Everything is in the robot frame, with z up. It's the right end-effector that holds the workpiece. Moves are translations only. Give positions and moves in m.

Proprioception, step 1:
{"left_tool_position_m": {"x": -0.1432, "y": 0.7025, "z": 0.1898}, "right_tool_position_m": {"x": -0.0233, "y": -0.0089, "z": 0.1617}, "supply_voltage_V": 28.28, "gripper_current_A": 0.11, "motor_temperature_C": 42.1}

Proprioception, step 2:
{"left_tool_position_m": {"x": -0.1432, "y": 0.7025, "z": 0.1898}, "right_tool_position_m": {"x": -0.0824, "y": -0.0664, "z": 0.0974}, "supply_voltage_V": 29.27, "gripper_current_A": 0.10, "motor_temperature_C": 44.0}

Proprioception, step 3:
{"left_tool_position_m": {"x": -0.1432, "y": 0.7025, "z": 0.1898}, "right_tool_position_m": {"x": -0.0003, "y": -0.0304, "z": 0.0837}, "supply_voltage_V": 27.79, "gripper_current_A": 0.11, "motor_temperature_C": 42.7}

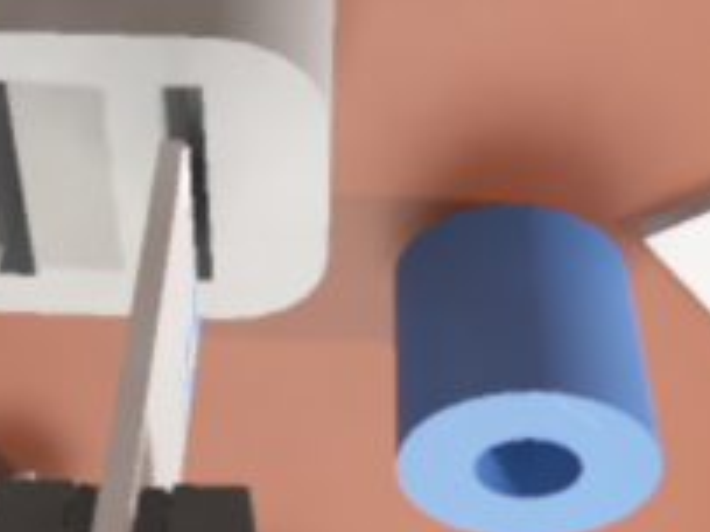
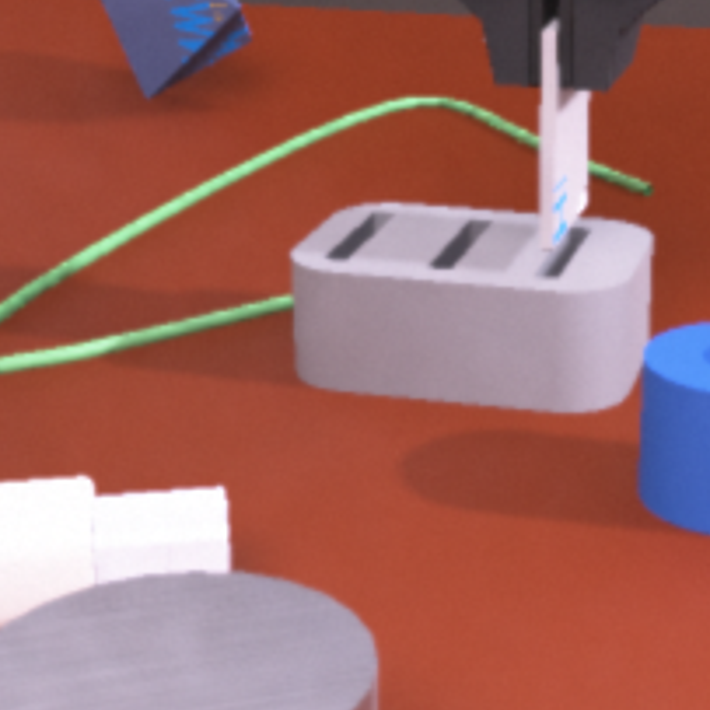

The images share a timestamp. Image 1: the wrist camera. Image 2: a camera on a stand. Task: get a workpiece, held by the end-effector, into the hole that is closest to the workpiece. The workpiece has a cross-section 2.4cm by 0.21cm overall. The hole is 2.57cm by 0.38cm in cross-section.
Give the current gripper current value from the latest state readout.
0.11 A
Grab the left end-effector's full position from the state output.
{"x": -0.1432, "y": 0.7025, "z": 0.1898}
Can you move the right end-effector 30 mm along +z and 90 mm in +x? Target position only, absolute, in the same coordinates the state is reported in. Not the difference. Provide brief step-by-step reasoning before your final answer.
Now at {"x": -0.0003, "y": -0.0304, "z": 0.0837}
Move by {"x": 0.0900, "y": 0.0000, "z": 0.0300}
x: -0.0003 + 0.0900 = 0.0897
y: -0.0304 + 0.0000 = -0.0304
z: 0.0837 + 0.0300 = 0.1137
Final answer: {"x": 0.0897, "y": -0.0304, "z": 0.1137}
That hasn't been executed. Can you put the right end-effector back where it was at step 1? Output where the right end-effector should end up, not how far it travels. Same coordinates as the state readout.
{"x": -0.0233, "y": -0.0089, "z": 0.1617}
